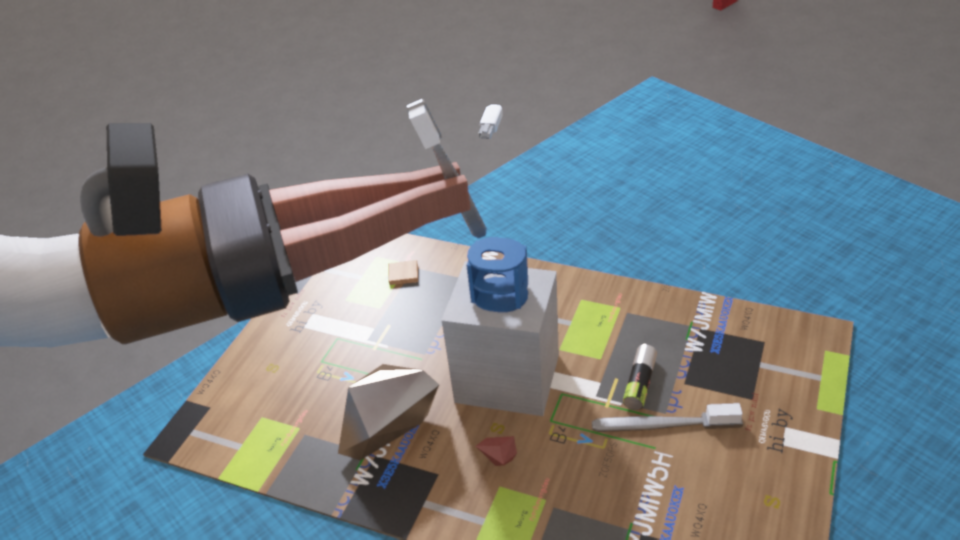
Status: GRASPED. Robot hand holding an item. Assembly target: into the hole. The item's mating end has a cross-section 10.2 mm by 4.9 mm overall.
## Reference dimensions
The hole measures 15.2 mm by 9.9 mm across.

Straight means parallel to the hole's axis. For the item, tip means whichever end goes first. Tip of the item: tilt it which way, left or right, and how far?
17° to the left
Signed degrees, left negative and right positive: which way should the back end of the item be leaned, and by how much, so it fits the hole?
+17°
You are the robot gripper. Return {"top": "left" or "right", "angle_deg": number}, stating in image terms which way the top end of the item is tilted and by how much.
{"top": "left", "angle_deg": 17}
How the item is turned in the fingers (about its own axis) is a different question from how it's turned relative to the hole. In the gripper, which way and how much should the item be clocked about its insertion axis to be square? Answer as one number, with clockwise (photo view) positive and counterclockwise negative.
-10°
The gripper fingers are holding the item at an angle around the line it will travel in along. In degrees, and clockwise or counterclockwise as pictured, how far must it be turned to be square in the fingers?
10 degrees, counterclockwise
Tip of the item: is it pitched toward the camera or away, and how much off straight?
Toward, 3°
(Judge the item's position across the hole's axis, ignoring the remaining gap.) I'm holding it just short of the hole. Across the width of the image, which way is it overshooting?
To the left.
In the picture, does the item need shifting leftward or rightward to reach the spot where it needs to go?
It needs shifting rightward.
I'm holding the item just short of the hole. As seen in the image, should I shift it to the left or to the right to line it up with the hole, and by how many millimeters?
To the right, 6 mm
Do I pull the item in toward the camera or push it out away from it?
Pull it in toward the camera, 3 mm.
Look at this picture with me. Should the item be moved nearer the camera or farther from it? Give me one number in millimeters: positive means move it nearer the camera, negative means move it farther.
+3 mm
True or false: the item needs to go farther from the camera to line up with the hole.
False
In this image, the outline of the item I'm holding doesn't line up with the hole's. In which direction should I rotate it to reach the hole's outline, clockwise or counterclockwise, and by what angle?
Clockwise, 22°.
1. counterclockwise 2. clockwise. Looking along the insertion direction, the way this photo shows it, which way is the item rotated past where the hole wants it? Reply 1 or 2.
1
